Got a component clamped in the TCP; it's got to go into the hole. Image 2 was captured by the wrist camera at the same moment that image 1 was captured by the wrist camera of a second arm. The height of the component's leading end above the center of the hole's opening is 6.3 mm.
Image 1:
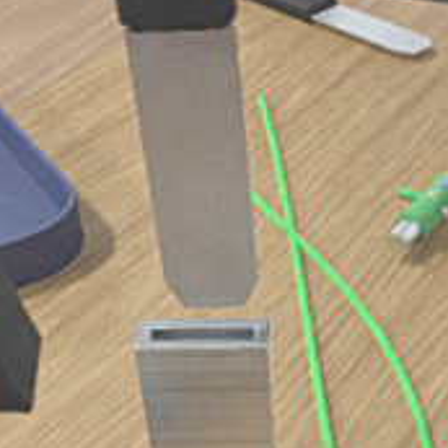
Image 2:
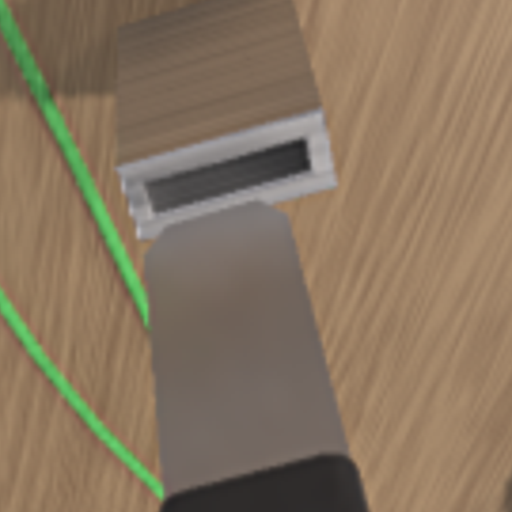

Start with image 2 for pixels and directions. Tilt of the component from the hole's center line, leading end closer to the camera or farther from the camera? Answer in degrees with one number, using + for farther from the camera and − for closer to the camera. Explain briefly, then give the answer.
Leading end at (212, 214)
50 mm back along its center line: (244, 405)
If it were straight, that would be at (231, 404)
The difference has a component of 2.0 px farther from the camera
At about 7.42 px/mm, that's 2.0 / 7.42 = 0.3 mm
Its tail end leans asin(0.3 / 50) = 0° that way
So: 0
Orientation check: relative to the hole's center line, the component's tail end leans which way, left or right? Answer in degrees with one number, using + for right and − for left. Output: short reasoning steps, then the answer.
Leading end at (212, 214)
50 mm back along its center line: (244, 405)
If it were straight, that would be at (231, 404)
The difference has a component of 12.2 px right
At about 8.19 px/mm, that's 12.2 / 8.19 = 1.5 mm
Its tail end leans asin(1.5 / 50) = 2° that way, so its leading end points left
So: 2
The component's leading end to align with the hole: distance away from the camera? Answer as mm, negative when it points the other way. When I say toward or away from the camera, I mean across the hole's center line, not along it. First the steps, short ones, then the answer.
Image 2: leading end at (212, 214), hole at (228, 178)
Image 1: leading end at (215, 307), hole at (202, 332)
Let g be the gap along the axis, d the offset away from image 2's camera, and s the offset to the right in image 2
s ≈ -3.1 mm
In image 2 it looks 4.3 mm out along the axis: 0.38 g + 0.92 d + 0.02 s = 4.3
In image 1 it looks 5.6 mm out along the axis: 0.78 g + 0.6 d + 0.18 s = 5.6
Solving: g = 6.2 mm, d = 2.2 mm
So: -2.2
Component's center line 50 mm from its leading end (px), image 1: (190, 112)
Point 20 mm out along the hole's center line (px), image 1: (195, 263)
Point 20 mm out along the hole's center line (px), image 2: (236, 241)
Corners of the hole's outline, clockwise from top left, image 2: (143, 185), (306, 139), (312, 172), (153, 216)
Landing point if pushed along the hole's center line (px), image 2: (210, 195)
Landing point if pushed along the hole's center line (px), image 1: (217, 327)
